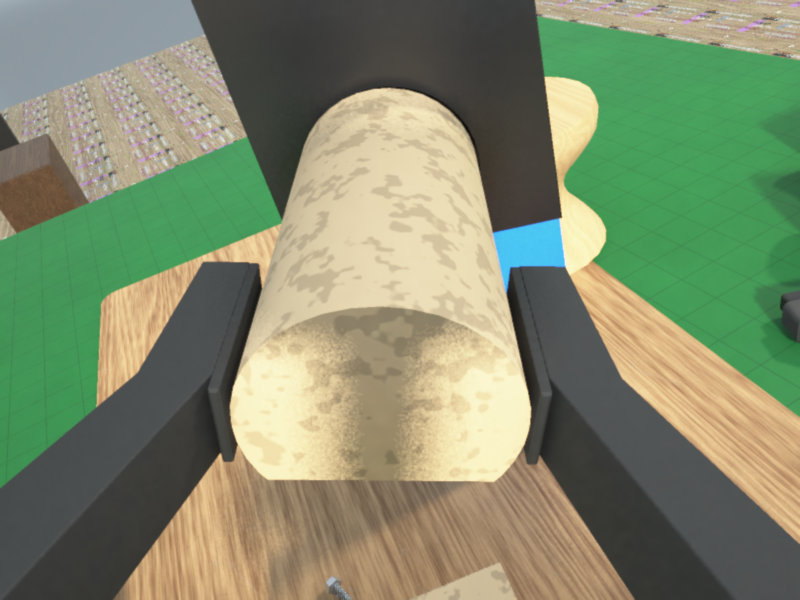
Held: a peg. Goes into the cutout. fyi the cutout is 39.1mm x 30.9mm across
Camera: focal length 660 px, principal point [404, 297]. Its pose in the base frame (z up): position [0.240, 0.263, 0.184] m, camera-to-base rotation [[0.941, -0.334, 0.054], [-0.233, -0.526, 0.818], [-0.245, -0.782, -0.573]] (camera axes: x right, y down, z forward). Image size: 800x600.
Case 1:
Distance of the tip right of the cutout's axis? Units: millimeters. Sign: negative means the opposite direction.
-1
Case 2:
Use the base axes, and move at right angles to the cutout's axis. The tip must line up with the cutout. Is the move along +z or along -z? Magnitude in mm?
1 mm -z
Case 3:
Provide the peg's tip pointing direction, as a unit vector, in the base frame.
[0.24, 0.97, 0.00]
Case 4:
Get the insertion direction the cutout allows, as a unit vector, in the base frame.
[0.24, 0.97, 0.00]
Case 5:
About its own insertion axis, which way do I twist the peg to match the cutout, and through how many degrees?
Counterclockwise, through 15 degrees.
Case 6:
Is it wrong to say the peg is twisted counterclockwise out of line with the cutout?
Yes
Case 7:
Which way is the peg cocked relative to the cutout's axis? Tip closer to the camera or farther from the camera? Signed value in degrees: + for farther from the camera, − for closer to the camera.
0
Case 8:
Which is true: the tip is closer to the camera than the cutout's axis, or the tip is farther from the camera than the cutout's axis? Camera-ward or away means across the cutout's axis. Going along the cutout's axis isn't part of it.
closer
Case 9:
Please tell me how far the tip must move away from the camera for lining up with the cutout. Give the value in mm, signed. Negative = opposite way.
1
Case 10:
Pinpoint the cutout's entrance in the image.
[391, 174]
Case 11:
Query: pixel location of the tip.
[389, 175]
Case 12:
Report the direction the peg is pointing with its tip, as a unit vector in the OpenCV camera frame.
[0.00, -0.59, 0.81]
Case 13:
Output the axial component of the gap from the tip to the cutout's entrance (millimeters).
3
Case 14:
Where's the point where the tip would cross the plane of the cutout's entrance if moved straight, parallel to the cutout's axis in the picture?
[389, 169]
